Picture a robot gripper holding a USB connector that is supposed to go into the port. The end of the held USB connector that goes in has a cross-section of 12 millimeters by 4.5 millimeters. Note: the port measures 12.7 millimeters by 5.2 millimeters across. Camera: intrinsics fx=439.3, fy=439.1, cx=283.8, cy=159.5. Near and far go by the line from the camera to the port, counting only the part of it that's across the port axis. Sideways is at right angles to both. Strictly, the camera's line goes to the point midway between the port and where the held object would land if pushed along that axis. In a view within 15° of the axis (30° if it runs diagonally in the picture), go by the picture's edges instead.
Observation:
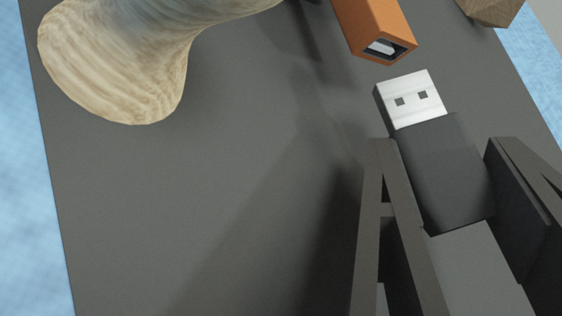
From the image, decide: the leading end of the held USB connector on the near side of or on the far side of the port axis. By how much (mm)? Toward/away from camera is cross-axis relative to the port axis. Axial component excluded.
Near side, 1.4 mm
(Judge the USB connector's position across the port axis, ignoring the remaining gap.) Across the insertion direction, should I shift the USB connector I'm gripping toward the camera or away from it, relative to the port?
I should shift it away from the camera.
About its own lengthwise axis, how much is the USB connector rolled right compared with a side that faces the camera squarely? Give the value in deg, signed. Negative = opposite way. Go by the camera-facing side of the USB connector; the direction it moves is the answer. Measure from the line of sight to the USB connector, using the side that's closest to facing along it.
+24
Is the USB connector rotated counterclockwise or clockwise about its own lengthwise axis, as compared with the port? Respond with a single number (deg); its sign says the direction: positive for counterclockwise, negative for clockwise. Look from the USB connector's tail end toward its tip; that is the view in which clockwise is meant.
+43
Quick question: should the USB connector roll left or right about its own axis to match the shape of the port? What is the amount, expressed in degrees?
Right, 43 degrees
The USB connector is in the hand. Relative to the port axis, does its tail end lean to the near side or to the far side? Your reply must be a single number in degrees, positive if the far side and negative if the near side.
+1
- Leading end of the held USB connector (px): [398, 80]
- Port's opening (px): [385, 50]
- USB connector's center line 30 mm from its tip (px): [455, 208]
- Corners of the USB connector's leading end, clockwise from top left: [374, 83], [426, 68], [420, 78], [370, 92]
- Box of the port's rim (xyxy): [361, 37, 409, 61]
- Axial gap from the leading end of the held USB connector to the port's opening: 8.7 mm
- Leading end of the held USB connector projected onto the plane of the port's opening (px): [383, 48]
